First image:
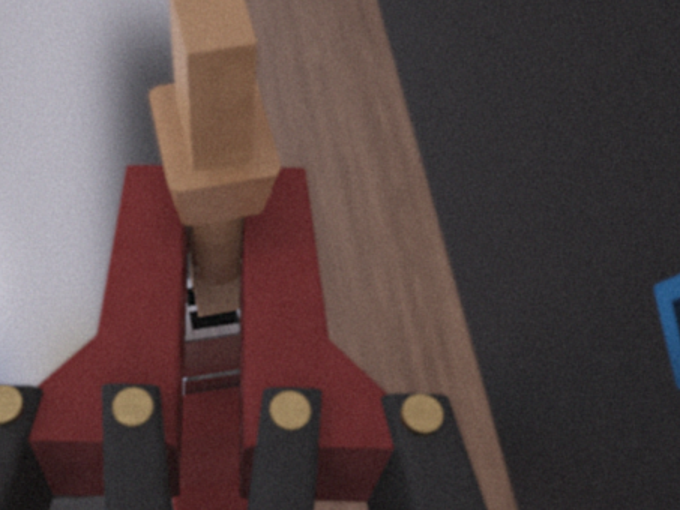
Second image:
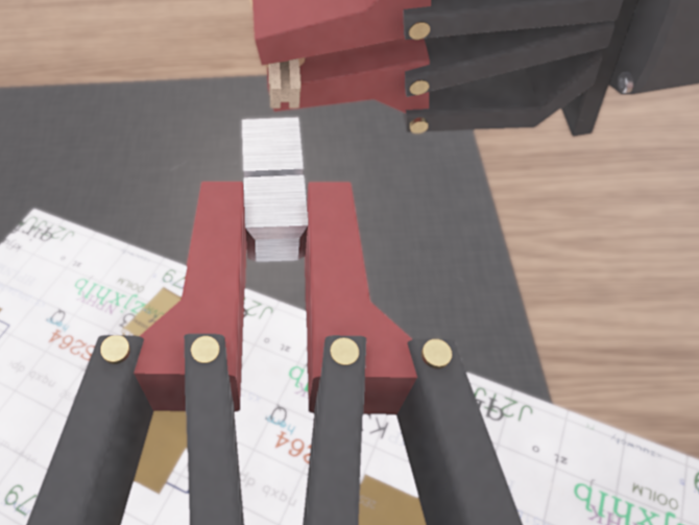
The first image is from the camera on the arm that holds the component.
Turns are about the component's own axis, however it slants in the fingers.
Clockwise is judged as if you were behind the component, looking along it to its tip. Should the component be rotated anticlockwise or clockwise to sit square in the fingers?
Clockwise

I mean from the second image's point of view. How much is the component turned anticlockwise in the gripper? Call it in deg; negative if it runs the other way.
-12

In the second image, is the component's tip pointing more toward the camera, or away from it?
Toward
